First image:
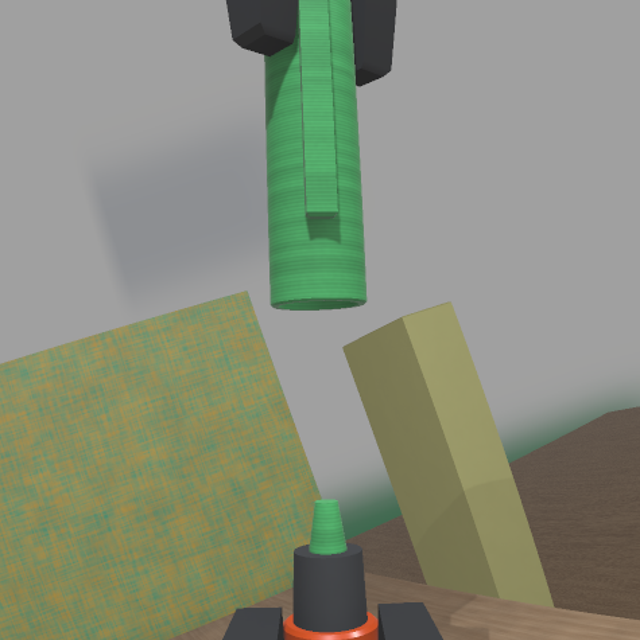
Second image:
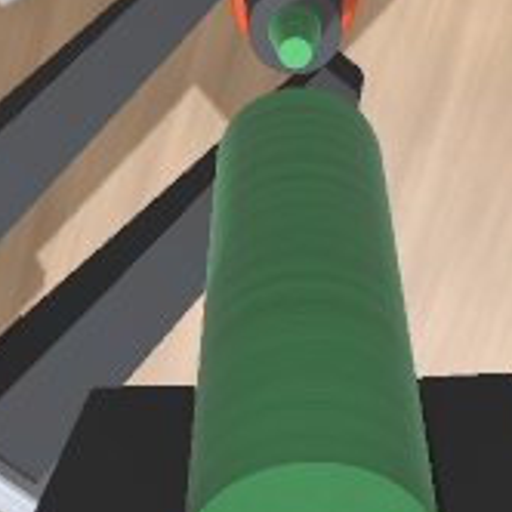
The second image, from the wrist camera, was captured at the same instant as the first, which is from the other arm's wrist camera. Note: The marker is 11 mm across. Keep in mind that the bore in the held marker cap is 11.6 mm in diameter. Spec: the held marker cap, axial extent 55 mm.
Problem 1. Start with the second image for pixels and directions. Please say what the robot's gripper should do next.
It's lined up and straight, so slide it straight on.
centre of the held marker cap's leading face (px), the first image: (318, 305)
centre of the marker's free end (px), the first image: (326, 501)
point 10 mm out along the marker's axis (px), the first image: (323, 432)
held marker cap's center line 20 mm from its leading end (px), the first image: (313, 171)
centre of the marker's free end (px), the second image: (295, 53)
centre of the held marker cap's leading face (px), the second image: (299, 163)
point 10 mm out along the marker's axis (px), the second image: (296, 88)
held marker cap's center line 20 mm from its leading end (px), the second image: (302, 271)
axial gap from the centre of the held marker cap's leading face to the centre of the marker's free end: 28.1 mm
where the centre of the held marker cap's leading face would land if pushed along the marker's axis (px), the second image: (295, 52)
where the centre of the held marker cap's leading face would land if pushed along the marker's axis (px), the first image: (325, 501)
